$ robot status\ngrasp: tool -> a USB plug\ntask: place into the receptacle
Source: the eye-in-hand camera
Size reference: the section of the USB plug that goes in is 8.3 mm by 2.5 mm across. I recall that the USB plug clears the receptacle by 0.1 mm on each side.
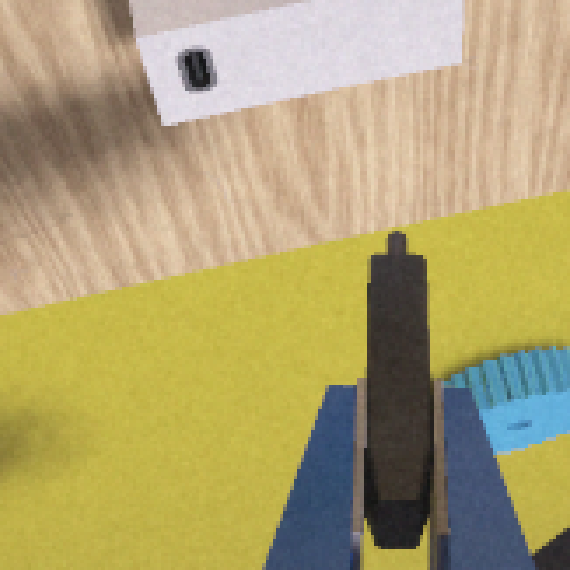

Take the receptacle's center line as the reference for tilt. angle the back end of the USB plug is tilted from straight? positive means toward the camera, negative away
+29°

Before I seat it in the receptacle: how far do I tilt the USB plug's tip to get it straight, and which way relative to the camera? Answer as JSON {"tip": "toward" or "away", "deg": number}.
{"tip": "toward", "deg": 29}

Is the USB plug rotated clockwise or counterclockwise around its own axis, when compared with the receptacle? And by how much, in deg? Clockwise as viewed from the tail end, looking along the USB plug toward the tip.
Clockwise, 6°

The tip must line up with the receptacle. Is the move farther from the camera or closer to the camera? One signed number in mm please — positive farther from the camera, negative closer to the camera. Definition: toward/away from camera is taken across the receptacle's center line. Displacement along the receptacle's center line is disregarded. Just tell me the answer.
-12

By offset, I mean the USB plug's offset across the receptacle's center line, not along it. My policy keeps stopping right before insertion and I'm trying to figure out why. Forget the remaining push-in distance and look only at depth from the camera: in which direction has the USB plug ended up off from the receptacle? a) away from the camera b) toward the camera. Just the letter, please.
a

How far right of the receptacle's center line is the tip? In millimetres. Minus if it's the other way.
20

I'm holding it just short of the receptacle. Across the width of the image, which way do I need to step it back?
To the left.

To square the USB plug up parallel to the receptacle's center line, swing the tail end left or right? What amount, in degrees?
Right, 10°

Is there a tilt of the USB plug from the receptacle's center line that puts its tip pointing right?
Yes
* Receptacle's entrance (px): (197, 70)
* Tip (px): (396, 256)
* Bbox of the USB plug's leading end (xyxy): [386, 230, 406, 281]
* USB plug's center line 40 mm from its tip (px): (397, 478)
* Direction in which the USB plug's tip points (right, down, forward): [0.03, -0.62, 0.79]
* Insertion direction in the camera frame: [-0.21, -0.89, 0.40]
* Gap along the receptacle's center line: 27 mm
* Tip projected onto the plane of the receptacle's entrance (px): (351, 85)
